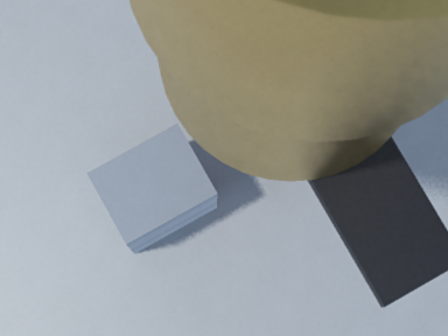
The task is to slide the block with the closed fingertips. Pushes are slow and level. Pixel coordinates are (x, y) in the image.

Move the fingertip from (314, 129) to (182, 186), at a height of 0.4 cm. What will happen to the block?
It slides along with almost no turn.
